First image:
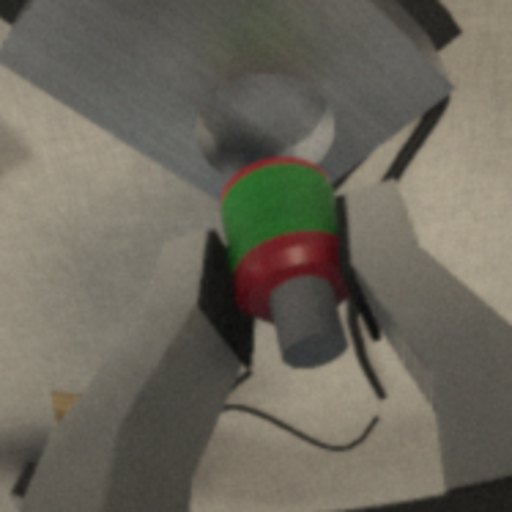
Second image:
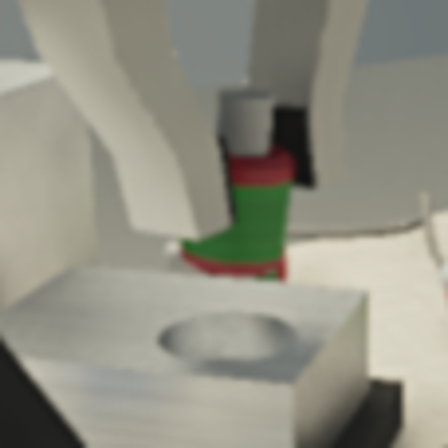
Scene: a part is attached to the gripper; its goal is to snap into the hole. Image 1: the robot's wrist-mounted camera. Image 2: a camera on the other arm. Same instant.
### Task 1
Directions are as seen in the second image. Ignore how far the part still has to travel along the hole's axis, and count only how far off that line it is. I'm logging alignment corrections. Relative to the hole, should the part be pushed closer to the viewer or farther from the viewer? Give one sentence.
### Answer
It should be pushed farther from the viewer.
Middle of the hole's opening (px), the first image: [265, 133]
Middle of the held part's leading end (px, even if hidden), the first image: [274, 192]
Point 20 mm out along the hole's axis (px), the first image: [271, 193]
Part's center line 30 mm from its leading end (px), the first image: [304, 311]
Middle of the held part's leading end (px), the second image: [231, 264]
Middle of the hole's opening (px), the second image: [227, 336]
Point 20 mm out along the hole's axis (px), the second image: [223, 251]
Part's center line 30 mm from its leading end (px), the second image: [242, 132]
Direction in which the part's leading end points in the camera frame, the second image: [-0.11, 0.96, 0.25]
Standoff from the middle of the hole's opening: 18 mm
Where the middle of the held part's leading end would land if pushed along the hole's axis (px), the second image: [233, 338]
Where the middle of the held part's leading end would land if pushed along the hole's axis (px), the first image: [268, 140]
